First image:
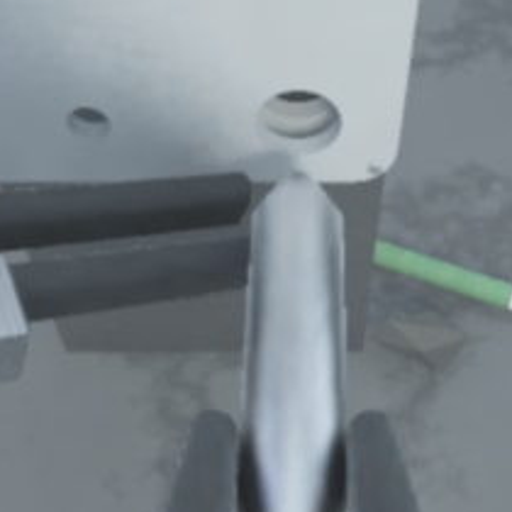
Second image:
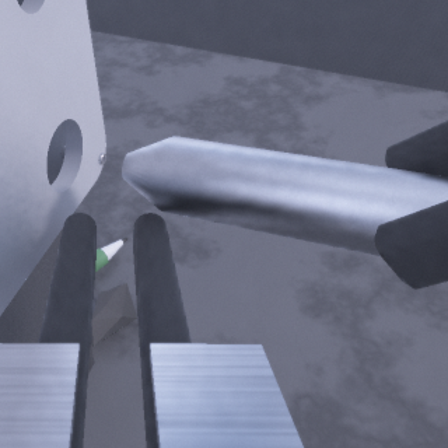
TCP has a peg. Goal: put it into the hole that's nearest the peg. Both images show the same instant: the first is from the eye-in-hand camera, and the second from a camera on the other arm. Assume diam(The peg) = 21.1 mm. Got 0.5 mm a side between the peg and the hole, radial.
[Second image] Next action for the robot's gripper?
It's lined up and straight, so slide it straight in.
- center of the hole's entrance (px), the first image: (298, 124)
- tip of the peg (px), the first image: (298, 183)
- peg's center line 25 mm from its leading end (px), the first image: (296, 265)
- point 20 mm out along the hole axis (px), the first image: (298, 182)
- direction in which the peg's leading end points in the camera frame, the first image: [0.02, -0.83, 0.56]
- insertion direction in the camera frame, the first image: [0.00, -0.83, 0.56]
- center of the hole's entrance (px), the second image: (65, 155)
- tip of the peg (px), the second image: (127, 166)
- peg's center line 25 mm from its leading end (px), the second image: (212, 181)
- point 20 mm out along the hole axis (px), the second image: (127, 166)
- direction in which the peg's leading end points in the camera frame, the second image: [-0.90, -0.15, 0.41]
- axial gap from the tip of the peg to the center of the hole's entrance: 20.2 mm
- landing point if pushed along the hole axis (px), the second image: (65, 155)
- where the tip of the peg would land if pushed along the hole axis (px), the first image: (297, 124)
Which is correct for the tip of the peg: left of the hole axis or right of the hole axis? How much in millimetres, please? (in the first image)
0.1 mm left
